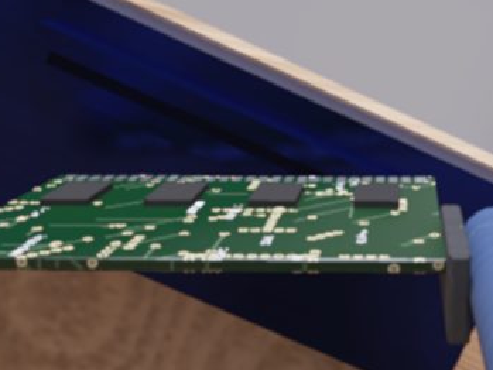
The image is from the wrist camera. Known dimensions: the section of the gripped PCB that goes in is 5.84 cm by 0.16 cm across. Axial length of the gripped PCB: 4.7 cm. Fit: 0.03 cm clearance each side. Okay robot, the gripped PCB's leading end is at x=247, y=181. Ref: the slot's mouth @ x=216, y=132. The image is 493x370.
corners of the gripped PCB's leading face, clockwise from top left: x=66, y=175, x=428, y=177, x=428, y=187, x=67, y=185
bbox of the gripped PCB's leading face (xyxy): [66, 175, 428, 187]
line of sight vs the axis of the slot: 12.6°
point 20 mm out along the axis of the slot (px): x=195, y=155
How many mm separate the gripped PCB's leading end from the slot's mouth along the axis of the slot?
Unclear from nearly end-on: roughly 5 to 22 mm. A side view would help.
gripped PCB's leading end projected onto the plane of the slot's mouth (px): x=253, y=170
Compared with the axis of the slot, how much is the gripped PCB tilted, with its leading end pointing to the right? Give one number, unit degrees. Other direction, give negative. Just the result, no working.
2.7
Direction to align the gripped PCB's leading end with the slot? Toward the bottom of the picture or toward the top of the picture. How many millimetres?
up, 6 mm
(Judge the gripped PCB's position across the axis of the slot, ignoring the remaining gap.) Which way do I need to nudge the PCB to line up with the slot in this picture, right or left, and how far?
Left, 6 mm
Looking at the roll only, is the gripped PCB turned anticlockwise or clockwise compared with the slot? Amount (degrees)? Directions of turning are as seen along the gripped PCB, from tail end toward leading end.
anticlockwise, 24.8°
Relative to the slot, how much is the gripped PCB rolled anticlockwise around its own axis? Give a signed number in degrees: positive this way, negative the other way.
24.8
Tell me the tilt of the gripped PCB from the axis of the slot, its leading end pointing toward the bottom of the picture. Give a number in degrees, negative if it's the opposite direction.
1.1
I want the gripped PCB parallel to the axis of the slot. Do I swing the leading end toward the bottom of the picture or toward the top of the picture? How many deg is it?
up, 1.1°
